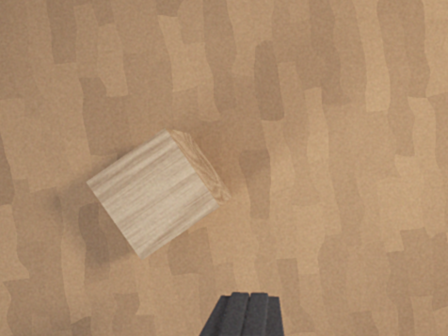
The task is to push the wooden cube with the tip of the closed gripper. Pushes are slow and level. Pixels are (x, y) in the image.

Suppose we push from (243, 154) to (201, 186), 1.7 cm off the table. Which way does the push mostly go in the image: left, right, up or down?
left

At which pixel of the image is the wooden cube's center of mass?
(168, 189)

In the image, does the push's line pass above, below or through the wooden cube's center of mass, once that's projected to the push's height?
Below it

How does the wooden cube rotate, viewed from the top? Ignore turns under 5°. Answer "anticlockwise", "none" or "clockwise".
clockwise
